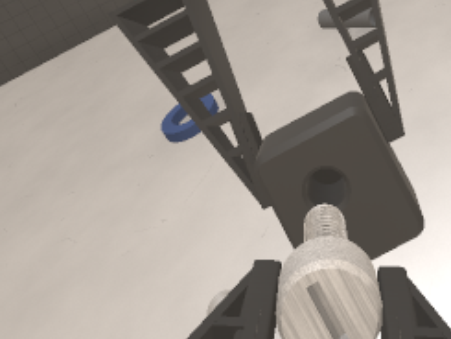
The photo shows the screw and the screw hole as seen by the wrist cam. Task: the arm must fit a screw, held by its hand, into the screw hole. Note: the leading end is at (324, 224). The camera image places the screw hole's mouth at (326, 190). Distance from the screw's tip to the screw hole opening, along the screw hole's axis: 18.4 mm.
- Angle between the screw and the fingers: 3°
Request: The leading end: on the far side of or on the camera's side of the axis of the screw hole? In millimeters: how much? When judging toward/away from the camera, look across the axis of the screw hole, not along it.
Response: 1 mm to the far side
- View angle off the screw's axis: 28°
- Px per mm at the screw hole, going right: 3.1
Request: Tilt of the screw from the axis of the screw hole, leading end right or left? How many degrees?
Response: 3° left
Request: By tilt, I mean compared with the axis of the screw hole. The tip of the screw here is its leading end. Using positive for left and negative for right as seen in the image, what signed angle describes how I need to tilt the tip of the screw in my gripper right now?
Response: -3°
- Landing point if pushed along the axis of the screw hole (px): (325, 192)
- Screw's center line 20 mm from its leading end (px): (327, 269)
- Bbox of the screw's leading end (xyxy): [304, 203, 344, 244]
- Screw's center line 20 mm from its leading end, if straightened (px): (322, 269)
